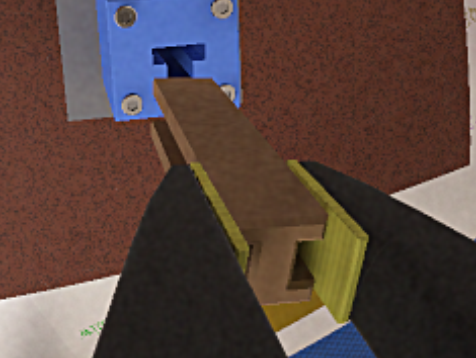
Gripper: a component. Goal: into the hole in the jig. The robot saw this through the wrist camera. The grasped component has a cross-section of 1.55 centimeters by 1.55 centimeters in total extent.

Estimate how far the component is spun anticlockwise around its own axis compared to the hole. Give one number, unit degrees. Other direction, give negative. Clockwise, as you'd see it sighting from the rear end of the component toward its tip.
-6
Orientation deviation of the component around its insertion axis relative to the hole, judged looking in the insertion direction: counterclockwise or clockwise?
clockwise
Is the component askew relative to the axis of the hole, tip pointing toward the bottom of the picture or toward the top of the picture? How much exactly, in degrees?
Up, 1 degree
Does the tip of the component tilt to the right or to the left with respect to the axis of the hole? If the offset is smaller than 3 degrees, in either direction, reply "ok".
ok
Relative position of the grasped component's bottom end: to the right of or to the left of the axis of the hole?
Left
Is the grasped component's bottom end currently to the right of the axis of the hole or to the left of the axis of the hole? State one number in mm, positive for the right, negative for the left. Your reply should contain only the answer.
-6
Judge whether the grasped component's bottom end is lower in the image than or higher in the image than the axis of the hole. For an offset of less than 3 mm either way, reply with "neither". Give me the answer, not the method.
neither
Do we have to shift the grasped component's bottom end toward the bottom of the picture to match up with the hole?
No
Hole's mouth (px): (180, 72)
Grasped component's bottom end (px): (180, 105)
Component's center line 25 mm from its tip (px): (201, 140)
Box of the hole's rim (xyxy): [152, 43, 206, 99]
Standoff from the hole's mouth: 29 mm
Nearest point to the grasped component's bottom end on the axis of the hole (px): (202, 99)
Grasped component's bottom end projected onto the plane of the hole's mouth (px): (161, 77)
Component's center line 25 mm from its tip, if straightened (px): (202, 139)
